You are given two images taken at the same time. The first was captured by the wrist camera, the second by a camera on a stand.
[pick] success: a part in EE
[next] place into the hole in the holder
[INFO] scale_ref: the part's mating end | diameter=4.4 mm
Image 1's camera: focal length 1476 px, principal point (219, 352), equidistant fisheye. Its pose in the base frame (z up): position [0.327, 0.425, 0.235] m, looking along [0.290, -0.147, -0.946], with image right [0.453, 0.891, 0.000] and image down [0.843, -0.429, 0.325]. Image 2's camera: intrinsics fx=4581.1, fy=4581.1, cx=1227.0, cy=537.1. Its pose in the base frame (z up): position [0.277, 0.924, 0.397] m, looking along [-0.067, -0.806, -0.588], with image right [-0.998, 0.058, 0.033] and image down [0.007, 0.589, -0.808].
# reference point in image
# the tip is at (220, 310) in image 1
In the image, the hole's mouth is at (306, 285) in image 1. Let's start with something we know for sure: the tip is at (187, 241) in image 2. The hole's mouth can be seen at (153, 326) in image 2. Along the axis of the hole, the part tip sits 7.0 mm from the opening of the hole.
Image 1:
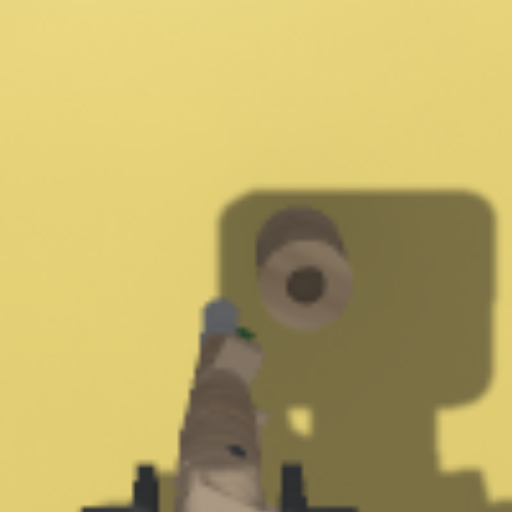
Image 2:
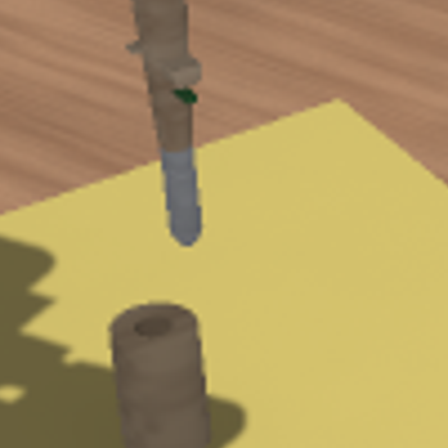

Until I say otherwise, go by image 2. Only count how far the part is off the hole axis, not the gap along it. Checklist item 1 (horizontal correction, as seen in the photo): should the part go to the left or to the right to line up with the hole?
Left
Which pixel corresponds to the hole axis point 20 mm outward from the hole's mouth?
(137, 197)
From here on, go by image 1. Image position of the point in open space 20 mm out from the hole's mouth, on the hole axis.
(316, 336)
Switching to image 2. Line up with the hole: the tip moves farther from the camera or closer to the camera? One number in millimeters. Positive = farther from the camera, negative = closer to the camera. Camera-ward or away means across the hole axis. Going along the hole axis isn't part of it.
-9.2
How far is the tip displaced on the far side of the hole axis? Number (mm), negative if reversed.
9.2
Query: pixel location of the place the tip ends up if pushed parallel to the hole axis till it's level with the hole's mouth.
(192, 285)
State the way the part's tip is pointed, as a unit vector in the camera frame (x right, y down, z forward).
[-0.03, 0.81, 0.59]
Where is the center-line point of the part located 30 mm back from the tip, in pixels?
(164, 44)
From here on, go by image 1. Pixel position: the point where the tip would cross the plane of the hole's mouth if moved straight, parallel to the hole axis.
(220, 294)
